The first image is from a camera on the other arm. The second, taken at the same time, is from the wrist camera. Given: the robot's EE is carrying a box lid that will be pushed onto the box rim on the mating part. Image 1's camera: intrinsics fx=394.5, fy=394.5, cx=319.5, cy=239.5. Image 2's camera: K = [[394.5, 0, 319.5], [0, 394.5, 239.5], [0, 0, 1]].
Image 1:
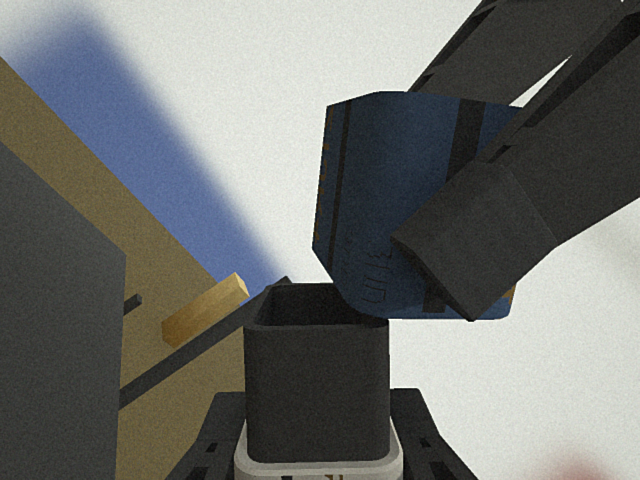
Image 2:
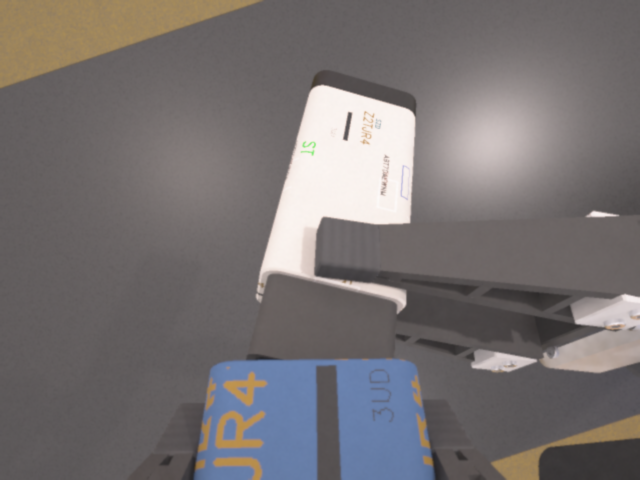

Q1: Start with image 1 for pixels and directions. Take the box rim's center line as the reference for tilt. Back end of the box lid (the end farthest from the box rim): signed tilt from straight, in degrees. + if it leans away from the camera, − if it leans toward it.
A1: -8°
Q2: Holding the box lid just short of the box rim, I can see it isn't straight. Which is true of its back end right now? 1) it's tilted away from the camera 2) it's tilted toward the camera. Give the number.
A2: 2
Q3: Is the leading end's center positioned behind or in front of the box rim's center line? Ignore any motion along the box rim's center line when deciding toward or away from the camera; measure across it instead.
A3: behind
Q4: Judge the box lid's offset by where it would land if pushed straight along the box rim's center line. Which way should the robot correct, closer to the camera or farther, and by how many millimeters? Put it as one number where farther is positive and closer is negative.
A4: -4.0 mm
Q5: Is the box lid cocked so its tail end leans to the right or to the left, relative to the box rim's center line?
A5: right
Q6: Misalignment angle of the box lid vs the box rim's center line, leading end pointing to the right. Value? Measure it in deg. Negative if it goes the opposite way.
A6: -8
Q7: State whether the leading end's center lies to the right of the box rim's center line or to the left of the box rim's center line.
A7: right
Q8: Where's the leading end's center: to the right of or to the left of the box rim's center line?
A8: right
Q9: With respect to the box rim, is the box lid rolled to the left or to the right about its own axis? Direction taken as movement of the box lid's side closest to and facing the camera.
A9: right
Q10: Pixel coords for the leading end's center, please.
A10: (394, 274)
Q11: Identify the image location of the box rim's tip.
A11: (316, 300)
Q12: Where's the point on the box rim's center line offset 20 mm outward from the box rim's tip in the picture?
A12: (314, 203)
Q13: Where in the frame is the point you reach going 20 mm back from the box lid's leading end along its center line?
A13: (409, 180)
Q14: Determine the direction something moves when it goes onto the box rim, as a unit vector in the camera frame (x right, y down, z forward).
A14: [0.02, 1.00, 0.09]
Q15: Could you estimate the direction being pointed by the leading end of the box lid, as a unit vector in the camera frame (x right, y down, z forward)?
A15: [-0.11, 0.96, 0.24]
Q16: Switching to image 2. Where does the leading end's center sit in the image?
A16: (314, 382)
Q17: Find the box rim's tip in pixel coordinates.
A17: (314, 378)
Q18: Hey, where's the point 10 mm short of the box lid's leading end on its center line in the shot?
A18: (314, 430)
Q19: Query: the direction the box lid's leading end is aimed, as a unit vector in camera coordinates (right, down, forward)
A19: [-0.02, -0.79, 0.61]
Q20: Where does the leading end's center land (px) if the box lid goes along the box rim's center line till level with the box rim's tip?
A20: (317, 362)
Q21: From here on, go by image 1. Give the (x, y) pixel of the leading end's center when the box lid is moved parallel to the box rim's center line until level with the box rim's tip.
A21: (394, 296)
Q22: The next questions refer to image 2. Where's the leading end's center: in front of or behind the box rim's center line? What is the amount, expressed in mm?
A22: 16.9 mm in front
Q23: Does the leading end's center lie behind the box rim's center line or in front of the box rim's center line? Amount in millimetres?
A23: 16.9 mm in front
